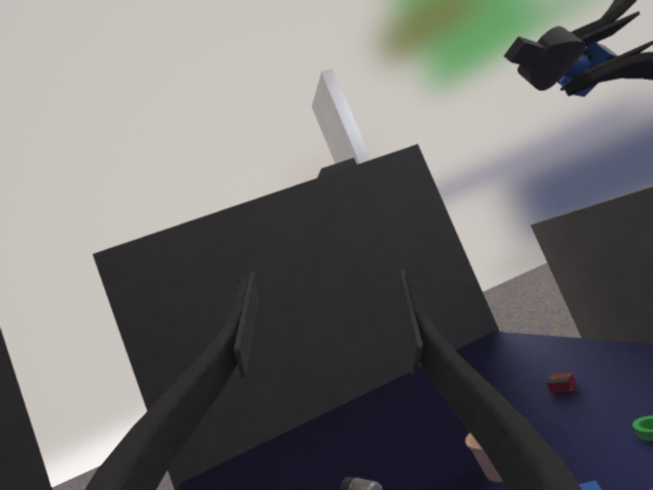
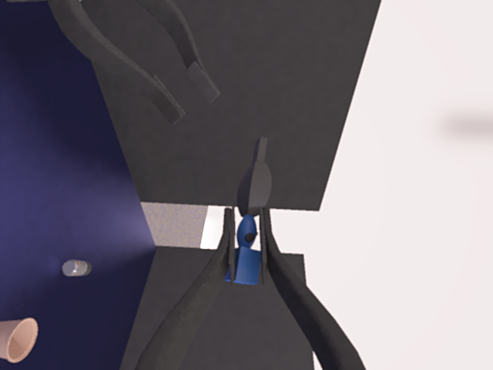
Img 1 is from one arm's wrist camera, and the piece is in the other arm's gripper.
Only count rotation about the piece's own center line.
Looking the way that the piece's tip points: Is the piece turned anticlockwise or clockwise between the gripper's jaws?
Clockwise
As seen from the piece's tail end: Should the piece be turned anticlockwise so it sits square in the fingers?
Yes
